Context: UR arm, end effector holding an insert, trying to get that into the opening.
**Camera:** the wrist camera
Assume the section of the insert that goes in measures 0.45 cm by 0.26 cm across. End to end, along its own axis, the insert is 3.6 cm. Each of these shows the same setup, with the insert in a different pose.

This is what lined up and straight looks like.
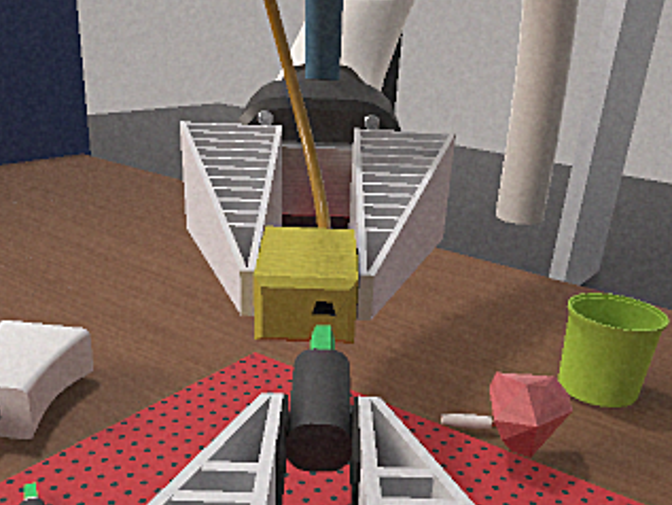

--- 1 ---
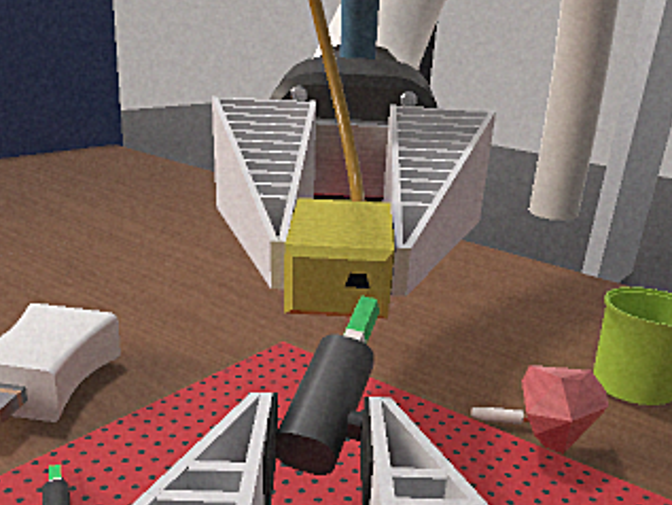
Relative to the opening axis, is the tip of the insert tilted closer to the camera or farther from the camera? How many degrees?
closer, 14 degrees
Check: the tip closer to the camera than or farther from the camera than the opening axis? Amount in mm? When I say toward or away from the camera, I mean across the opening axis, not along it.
farther, 0.3 mm
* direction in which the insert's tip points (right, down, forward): [0.30, -0.67, 0.68]

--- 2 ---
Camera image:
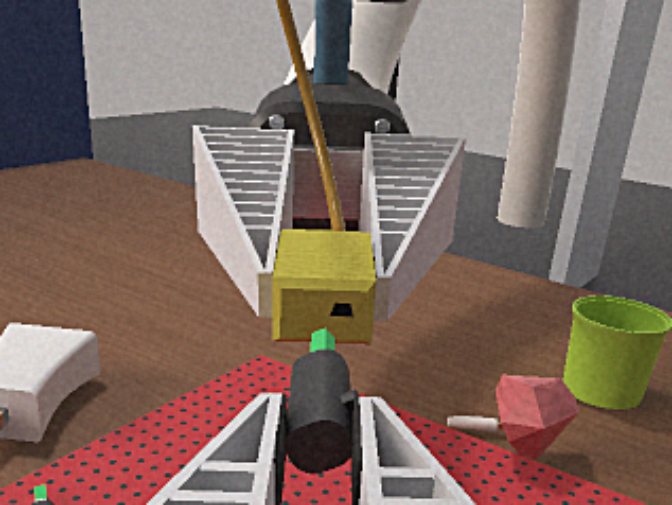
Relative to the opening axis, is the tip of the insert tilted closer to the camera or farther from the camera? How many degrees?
farther, 1 degree
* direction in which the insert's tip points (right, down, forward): [-0.01, -0.47, 0.88]

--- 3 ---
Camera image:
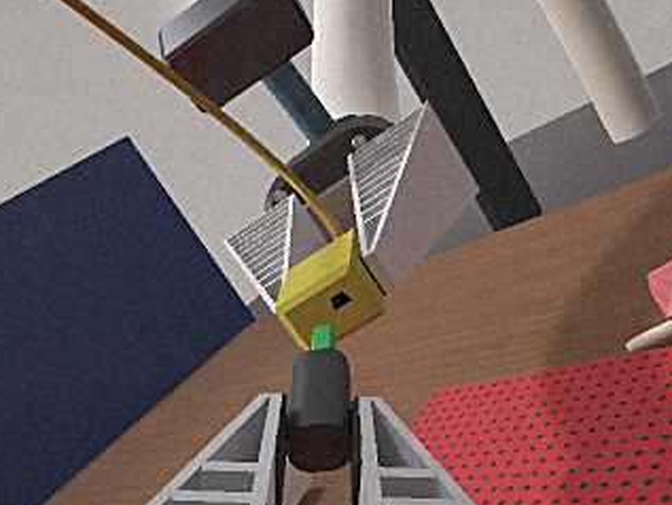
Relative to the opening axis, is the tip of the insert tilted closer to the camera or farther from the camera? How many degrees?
closer, 5 degrees
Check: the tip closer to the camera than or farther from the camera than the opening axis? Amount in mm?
closer, 2.6 mm
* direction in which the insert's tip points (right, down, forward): [0.01, -0.50, 0.87]
